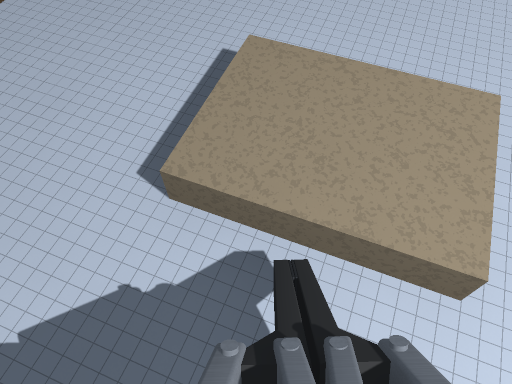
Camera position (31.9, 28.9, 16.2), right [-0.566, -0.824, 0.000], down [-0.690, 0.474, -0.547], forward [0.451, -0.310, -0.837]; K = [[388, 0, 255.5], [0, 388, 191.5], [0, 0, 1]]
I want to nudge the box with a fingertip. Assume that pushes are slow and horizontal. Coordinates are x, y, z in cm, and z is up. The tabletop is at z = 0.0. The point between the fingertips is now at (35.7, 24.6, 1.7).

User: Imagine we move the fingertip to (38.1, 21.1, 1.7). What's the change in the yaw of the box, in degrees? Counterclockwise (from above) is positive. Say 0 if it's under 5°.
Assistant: 0

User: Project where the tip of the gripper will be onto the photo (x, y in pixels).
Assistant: (320, 190)

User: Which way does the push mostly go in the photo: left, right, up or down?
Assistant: up
